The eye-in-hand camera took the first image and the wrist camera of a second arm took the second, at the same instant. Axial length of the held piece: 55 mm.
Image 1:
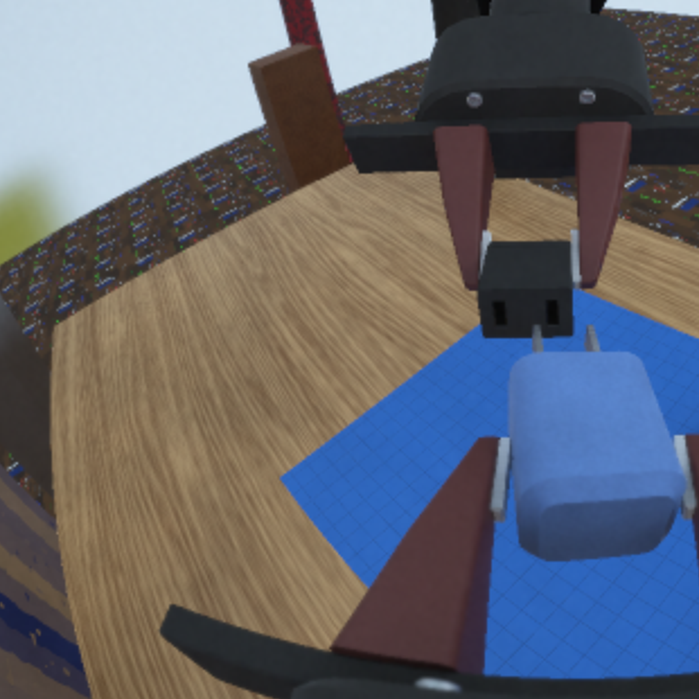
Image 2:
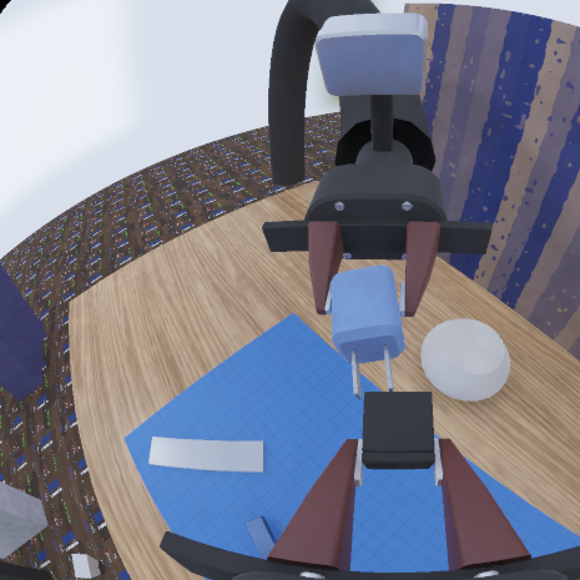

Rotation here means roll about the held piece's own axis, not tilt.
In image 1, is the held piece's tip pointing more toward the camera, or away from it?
Away
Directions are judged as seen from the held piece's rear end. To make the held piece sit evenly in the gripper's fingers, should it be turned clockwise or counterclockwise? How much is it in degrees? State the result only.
7 degrees counterclockwise
